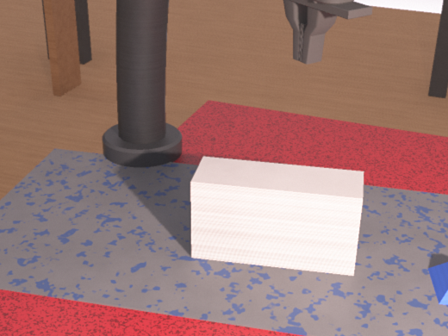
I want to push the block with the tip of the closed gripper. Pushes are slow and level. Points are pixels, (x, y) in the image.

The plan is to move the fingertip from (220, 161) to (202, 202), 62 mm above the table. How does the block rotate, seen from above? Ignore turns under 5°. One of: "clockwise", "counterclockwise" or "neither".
counterclockwise
